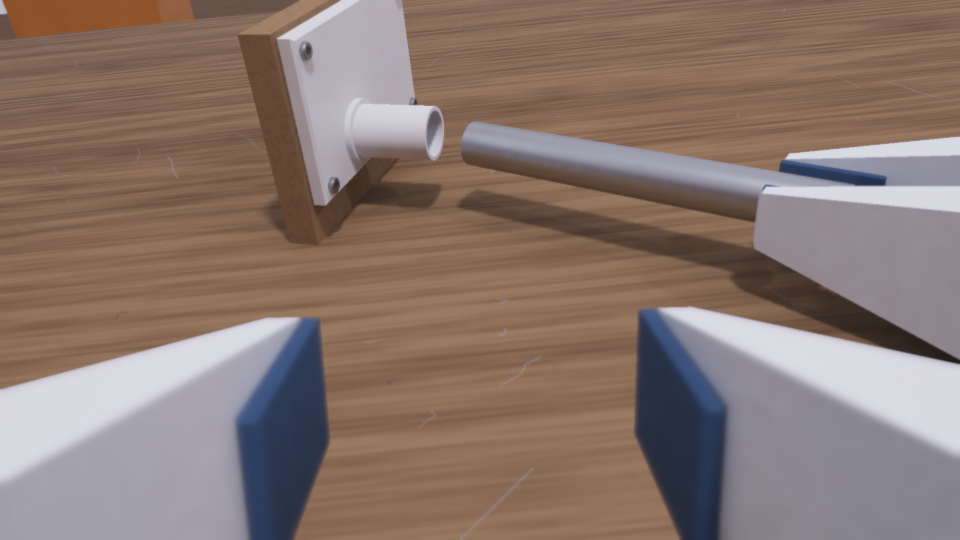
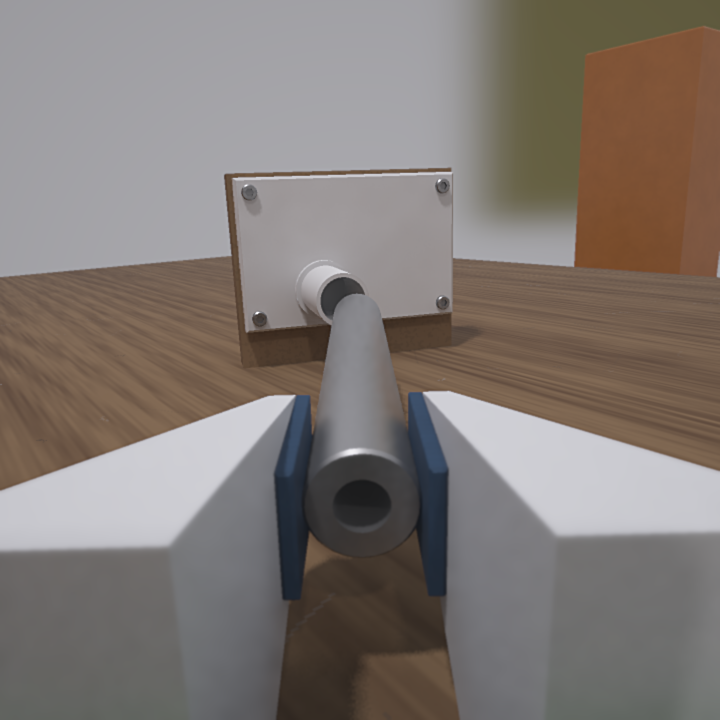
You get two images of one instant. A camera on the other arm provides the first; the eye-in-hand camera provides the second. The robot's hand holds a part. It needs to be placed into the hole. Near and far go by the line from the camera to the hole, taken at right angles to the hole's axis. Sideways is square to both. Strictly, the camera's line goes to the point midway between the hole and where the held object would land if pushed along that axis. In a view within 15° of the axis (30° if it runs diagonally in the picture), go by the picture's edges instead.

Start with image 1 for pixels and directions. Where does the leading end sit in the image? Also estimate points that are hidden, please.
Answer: [473, 143]

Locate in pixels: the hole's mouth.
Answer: [434, 133]

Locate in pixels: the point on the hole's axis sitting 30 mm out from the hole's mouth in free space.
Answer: [513, 136]

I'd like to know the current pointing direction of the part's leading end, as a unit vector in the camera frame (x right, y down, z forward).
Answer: [-0.84, -0.24, 0.49]

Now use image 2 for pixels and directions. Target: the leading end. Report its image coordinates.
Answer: [357, 317]

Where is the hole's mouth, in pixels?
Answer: [343, 300]

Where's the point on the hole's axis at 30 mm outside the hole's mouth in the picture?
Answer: [367, 314]

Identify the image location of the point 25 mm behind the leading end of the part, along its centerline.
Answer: [357, 333]

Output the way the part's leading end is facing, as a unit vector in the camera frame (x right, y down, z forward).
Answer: [-0.01, -0.26, 0.96]

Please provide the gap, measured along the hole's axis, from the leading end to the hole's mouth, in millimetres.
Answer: 14 mm

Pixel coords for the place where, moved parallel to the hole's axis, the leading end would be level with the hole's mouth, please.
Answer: [346, 310]

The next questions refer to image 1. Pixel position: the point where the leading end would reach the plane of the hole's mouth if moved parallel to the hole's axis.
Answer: [437, 141]

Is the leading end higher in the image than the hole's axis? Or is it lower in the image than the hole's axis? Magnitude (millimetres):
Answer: Lower, 3 mm

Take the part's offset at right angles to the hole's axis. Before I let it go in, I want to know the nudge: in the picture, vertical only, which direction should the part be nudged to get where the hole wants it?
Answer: Up

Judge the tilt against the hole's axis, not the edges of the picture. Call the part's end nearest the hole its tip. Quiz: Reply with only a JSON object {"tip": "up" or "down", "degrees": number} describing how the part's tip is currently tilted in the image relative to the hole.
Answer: {"tip": "up", "degrees": 7}

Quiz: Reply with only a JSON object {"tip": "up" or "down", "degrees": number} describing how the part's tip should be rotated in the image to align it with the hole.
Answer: {"tip": "down", "degrees": 7}

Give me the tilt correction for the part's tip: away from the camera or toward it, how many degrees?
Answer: Toward the camera, 14°

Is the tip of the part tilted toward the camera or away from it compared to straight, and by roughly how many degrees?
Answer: Away from the camera, 14°

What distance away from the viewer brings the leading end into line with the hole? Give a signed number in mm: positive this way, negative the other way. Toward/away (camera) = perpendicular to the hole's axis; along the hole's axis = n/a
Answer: -2

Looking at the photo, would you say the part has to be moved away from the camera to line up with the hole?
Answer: No

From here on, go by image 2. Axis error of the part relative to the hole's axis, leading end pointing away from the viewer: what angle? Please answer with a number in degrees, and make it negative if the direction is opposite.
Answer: 13

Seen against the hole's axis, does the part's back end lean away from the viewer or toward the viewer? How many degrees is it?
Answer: Toward, 13°
